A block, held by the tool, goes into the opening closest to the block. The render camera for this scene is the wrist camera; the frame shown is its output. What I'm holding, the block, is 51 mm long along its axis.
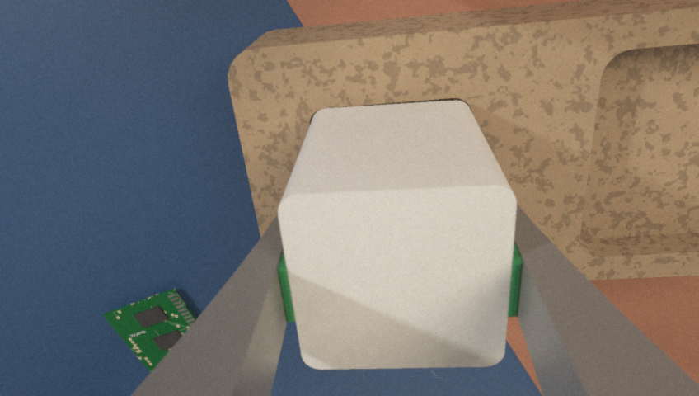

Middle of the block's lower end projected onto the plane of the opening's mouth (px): (392, 172)
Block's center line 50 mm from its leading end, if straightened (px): (398, 287)
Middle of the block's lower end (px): (393, 176)
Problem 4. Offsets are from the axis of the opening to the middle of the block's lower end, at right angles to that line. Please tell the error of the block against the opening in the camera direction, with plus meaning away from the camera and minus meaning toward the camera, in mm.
-2 mm
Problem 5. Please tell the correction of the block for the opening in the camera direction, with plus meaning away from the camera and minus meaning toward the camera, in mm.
+2 mm
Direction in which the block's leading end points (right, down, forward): [0.06, -0.46, 0.89]
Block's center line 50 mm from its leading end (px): (398, 285)
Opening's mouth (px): (393, 177)
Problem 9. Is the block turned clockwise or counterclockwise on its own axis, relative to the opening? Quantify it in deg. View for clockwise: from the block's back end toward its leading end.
Clockwise, 1 deg
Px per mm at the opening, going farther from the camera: 3.1
